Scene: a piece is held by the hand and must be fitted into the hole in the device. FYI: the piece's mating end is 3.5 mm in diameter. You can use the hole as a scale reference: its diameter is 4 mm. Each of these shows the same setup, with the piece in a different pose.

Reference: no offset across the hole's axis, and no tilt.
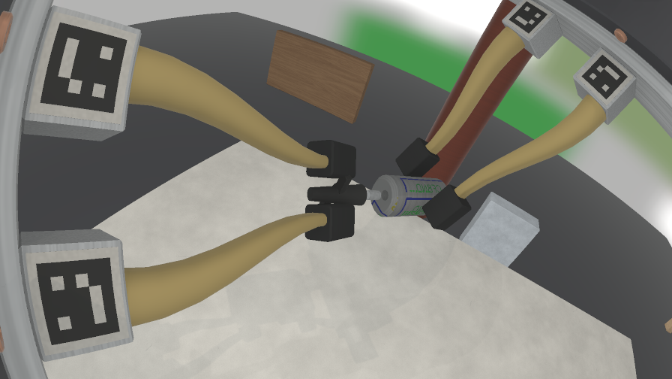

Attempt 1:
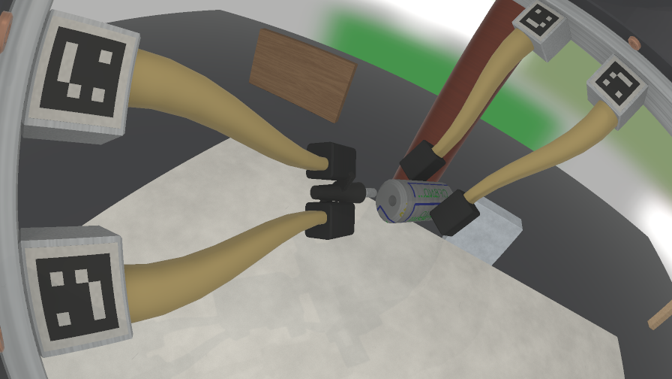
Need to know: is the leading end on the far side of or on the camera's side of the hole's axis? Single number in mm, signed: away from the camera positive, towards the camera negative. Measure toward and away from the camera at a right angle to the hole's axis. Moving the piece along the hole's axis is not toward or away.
9.0

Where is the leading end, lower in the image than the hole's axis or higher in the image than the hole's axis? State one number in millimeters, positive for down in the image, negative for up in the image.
-2.8

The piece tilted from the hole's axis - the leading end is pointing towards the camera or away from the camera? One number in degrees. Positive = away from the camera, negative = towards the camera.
6.6
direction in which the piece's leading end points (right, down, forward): [0.74, 0.01, 0.68]
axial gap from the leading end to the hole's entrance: 1.1 mm

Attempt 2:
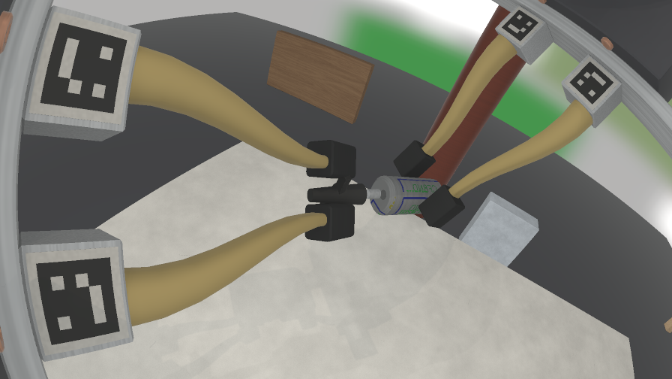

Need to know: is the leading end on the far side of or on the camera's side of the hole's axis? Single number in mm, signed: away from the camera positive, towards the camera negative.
-6.0

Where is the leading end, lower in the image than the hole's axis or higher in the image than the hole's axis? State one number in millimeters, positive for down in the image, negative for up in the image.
-0.4

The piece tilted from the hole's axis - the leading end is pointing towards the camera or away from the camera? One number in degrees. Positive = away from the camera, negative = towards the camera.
-0.1
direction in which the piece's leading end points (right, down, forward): [0.85, -0.01, 0.53]
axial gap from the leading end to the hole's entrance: 7.4 mm

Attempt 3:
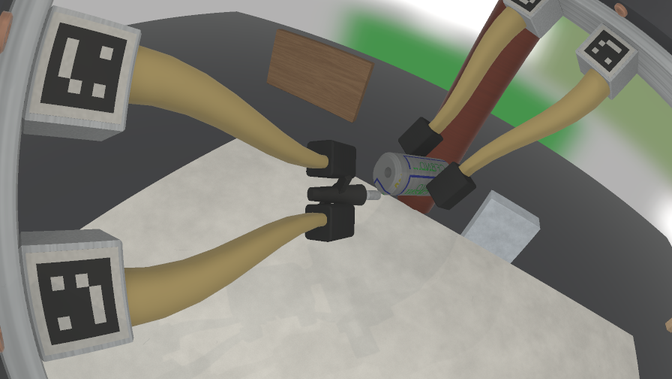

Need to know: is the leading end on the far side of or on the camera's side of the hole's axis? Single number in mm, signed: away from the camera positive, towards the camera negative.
2.6

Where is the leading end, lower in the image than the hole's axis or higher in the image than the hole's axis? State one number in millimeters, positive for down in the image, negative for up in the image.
8.5

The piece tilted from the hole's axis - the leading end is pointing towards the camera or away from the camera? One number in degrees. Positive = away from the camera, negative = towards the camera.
0.0
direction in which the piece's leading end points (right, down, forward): [0.84, 0.02, 0.54]
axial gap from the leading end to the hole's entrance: 2.1 mm

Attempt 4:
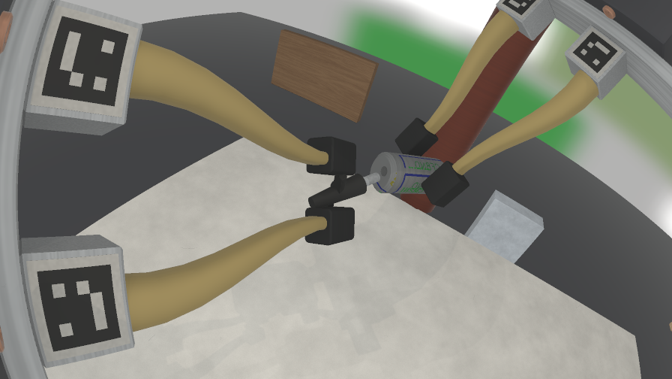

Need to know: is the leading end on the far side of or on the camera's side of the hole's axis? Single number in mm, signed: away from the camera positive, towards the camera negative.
-2.8

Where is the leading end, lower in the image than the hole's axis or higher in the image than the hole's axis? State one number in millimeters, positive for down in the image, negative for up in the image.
2.2
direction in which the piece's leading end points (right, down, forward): [0.81, -0.33, 0.49]
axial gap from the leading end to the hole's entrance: 5.4 mm

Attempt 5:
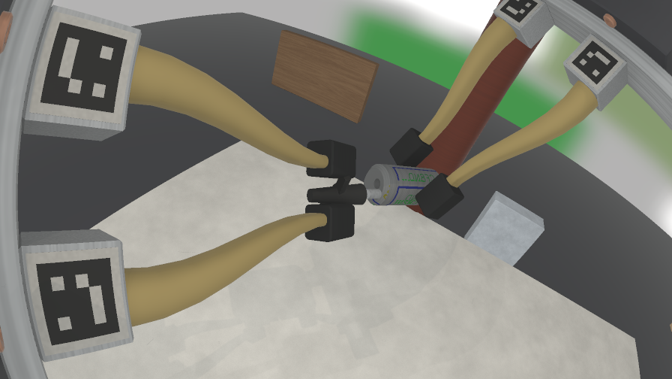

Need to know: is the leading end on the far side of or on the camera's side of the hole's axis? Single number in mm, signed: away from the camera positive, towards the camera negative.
-3.1

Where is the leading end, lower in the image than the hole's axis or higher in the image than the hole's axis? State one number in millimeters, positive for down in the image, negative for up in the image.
3.7

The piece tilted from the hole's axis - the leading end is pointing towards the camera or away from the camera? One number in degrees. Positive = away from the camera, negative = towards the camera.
0.1
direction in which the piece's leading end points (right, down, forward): [0.85, -0.01, 0.52]
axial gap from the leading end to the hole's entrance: 1.5 mm

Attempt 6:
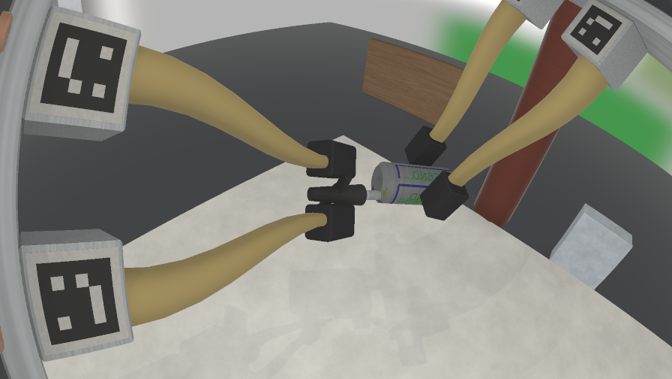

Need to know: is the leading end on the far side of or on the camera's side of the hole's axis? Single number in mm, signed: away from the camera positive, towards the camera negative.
-3.8

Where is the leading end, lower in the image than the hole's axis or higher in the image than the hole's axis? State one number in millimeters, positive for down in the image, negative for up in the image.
5.3

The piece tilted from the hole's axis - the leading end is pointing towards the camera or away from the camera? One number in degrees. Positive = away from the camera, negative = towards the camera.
18.7
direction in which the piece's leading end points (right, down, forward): [0.84, 0.02, 0.54]
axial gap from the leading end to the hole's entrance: 1.3 mm
